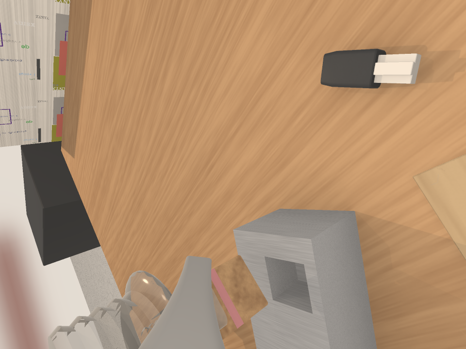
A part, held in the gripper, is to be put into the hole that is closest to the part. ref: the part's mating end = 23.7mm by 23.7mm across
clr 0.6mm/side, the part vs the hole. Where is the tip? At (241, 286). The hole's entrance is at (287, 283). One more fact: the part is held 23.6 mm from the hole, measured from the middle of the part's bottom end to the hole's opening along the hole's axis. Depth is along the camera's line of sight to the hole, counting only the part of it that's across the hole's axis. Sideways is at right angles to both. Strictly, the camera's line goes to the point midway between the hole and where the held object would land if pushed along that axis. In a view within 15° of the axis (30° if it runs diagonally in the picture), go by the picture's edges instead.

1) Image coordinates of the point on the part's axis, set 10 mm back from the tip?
(225, 296)
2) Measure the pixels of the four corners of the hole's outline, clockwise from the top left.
(264, 256), (303, 264), (312, 313), (272, 299)
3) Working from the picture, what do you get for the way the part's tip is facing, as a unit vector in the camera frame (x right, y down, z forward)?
[0.73, -0.20, 0.66]
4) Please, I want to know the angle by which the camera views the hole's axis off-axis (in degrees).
48
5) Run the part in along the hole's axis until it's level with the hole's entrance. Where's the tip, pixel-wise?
(273, 265)
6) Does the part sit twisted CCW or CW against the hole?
It sits twisted 32° CCW.
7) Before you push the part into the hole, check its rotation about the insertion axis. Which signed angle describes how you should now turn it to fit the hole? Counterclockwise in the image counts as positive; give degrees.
-32°
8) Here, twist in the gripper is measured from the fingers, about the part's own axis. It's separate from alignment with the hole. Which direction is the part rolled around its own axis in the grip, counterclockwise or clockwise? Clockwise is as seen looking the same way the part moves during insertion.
Clockwise
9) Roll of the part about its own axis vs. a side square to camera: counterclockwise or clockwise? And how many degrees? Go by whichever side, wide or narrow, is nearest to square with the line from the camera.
1° clockwise
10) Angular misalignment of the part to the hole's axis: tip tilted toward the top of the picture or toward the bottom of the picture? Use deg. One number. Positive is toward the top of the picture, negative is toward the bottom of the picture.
0
